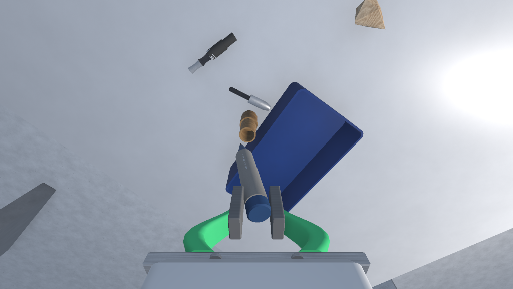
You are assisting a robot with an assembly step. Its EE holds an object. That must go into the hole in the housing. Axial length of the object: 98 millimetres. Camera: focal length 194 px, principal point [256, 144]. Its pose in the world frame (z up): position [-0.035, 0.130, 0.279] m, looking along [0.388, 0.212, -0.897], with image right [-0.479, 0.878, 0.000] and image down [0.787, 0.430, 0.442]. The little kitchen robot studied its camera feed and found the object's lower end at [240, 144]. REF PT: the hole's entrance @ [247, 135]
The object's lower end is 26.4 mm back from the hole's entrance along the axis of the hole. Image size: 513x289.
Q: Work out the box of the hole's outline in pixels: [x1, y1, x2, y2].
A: [240, 128, 254, 141]
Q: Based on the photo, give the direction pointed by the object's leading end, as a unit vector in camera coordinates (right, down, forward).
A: [-0.19, -0.45, 0.87]
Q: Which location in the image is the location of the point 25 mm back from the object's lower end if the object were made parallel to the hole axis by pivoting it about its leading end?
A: [238, 155]
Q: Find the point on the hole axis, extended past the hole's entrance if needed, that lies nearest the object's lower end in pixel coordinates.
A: [246, 144]
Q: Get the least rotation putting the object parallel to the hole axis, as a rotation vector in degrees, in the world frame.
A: [10, 5, 0]
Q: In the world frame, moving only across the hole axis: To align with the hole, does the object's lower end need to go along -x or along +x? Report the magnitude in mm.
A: 2.1 mm -x
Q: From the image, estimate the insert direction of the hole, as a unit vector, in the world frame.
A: [0.00, 0.00, -1.00]
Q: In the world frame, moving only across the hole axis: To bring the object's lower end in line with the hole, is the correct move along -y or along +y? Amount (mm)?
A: 5.8 mm +y
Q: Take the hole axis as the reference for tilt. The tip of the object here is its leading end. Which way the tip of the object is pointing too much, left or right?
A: It points too much to the left.
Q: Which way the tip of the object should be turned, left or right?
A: It should be turned to the right.
